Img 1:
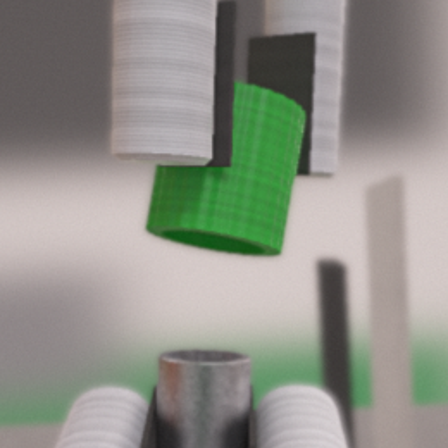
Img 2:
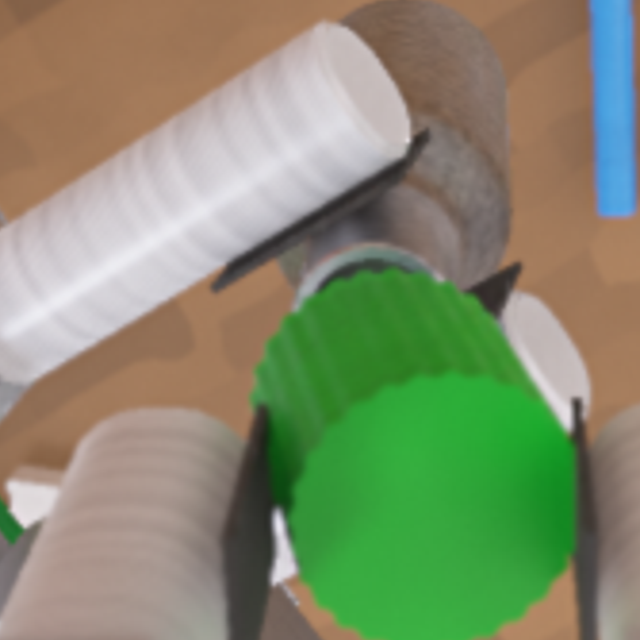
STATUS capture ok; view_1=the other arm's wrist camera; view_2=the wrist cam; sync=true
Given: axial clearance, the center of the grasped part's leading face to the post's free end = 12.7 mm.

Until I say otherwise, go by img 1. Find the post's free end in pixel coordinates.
(204, 355)
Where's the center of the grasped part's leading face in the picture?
(213, 242)
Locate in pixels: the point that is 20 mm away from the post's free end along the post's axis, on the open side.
(210, 175)
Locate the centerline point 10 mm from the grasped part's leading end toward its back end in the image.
(228, 155)
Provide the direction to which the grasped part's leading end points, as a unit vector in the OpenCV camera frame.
[-0.17, 0.98, -0.04]
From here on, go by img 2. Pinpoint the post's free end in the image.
(373, 323)
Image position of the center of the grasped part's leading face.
(383, 396)
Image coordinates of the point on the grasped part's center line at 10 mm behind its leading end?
(417, 467)
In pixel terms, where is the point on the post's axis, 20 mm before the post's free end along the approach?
(355, 450)
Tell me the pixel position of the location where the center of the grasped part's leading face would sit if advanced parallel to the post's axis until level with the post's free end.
(392, 320)
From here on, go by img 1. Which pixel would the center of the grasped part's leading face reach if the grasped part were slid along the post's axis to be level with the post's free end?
(210, 353)
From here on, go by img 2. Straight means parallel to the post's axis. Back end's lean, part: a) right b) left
a
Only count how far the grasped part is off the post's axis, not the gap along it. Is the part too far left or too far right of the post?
right
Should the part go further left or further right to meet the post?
left
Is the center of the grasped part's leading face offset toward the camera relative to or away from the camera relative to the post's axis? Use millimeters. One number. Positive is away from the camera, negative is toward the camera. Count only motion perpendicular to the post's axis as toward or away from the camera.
-0.3
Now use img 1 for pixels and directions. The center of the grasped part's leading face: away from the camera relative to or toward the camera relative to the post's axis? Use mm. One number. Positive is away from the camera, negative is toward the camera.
1.1
